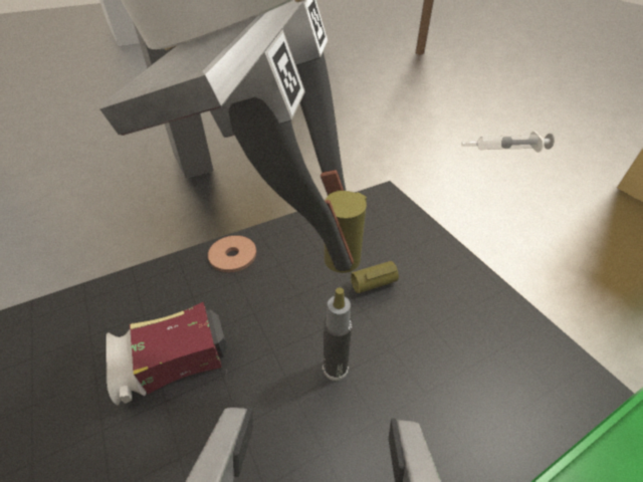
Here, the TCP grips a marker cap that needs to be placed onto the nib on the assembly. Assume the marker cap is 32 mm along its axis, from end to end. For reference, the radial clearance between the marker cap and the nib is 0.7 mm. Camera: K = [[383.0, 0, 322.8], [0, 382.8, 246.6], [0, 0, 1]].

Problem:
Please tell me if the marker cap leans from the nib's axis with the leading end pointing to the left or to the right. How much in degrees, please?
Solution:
0°

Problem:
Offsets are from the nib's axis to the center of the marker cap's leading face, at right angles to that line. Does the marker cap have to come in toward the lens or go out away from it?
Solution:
out

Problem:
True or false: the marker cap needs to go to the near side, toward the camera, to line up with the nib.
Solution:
False
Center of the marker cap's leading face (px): (342, 259)
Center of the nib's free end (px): (339, 290)
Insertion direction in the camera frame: [0.00, 0.71, 0.70]
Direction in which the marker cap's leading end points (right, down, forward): [0.00, 0.69, 0.72]

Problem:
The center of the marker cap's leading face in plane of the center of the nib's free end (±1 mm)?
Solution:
No
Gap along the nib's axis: 23.6 mm
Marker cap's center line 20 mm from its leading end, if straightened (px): (344, 225)
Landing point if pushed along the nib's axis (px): (340, 292)
